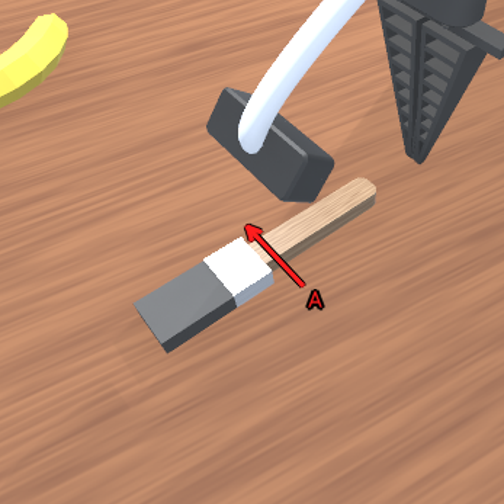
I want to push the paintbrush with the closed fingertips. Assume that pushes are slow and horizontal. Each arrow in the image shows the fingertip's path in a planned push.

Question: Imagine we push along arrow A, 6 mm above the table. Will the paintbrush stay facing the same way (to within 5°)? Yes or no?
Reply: No
